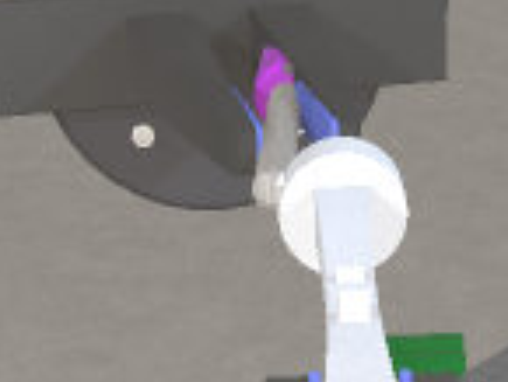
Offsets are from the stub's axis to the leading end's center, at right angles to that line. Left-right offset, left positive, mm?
-9.5 mm
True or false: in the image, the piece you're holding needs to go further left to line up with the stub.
True
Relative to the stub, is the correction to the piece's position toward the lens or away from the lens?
Away from the lens
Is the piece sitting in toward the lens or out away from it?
in
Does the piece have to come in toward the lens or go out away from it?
out
